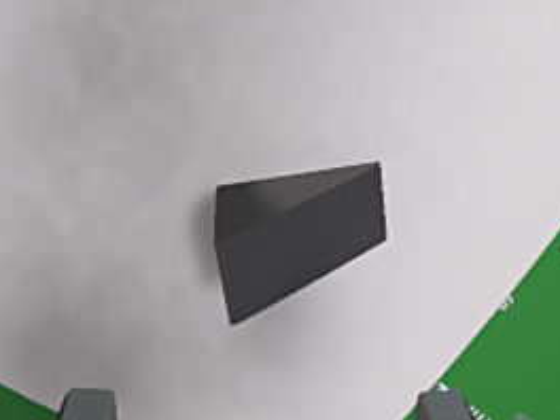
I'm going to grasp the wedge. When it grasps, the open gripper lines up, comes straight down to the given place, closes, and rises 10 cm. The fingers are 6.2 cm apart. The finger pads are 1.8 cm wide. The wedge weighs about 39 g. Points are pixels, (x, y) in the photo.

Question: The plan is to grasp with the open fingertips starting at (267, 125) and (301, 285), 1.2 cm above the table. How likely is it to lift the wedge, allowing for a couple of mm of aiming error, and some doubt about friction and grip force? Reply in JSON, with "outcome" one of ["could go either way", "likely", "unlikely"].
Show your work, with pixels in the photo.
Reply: Way in: clear.
The fingers overlap it by 2.4 cm from their tips.
Width at the pads: 3.0 cm
Once gripped, the pads press on it head-on.
Weight: about 39 g
Center of mass: (282, 234), 0.2 cm horizontally from the middle of where it's gripped
The pads can hold that.
Answer: {"outcome": "likely"}
